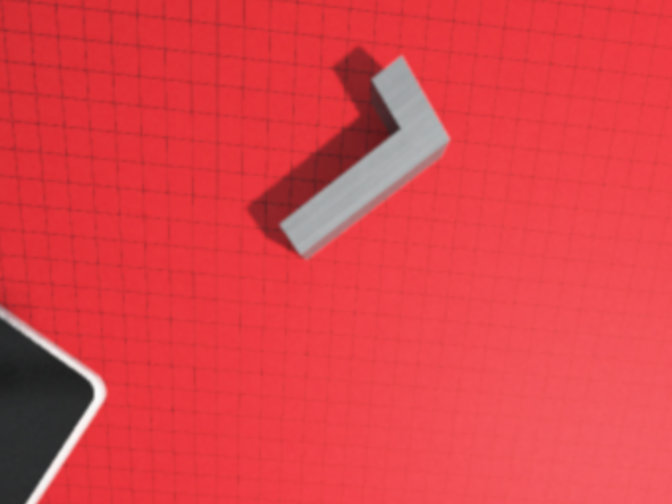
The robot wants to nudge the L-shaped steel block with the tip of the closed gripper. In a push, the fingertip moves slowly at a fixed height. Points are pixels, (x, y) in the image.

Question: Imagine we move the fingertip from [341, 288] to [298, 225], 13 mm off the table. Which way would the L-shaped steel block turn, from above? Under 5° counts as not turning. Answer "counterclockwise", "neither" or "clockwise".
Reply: clockwise
